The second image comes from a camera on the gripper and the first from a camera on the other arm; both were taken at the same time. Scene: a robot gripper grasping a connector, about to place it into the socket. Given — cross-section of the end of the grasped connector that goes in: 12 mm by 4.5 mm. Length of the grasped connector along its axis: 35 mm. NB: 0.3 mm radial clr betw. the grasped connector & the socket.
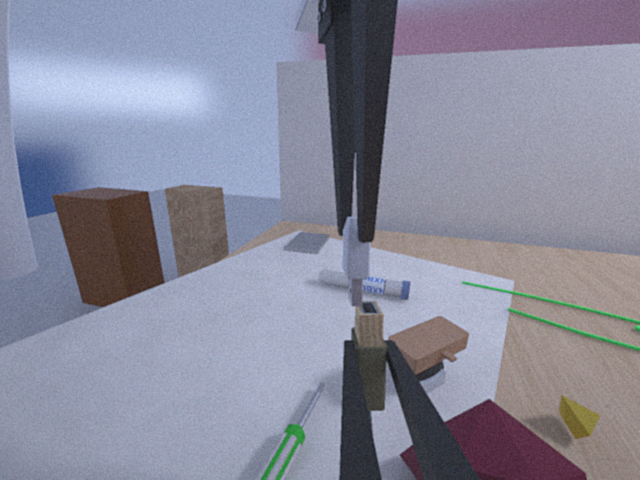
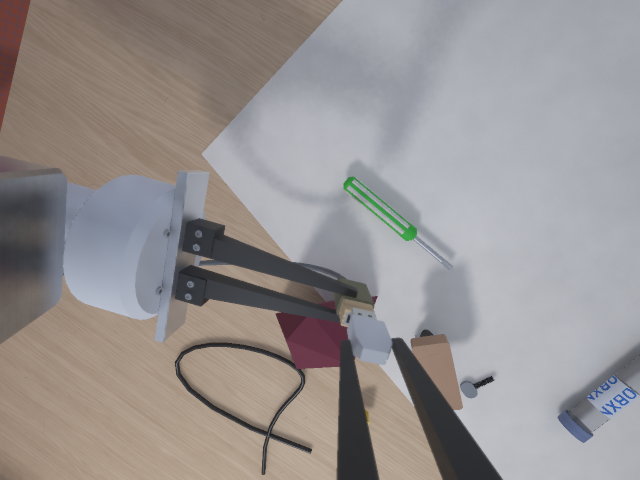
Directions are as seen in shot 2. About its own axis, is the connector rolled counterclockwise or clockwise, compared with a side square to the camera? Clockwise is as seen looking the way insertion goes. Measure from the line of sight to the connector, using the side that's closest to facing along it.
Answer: Clockwise
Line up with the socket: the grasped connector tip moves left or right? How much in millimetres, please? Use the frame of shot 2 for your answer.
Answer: Left, 2.9 mm
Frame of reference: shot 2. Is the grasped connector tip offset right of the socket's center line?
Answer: Yes
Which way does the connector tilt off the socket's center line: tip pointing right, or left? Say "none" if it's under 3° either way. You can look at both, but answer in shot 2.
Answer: none
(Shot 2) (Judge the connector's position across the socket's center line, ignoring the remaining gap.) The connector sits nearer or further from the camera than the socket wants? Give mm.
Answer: Nearer, 5.2 mm.
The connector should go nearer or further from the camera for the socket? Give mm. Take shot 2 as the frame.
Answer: Further, 5.2 mm.
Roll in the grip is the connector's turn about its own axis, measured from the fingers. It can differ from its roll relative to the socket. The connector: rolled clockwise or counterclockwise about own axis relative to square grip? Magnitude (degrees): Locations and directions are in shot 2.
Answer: Clockwise, 15°
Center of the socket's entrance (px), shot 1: (368, 307)
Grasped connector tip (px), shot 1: (354, 301)
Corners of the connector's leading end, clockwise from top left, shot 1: (347, 297), (357, 296), (362, 306), (351, 306)
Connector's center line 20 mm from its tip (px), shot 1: (355, 255)
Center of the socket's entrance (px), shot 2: (358, 321)
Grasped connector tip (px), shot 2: (362, 313)
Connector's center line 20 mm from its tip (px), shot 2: (368, 335)
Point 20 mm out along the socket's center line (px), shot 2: (364, 343)
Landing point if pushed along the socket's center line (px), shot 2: (361, 311)
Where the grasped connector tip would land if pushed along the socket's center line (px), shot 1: (354, 307)
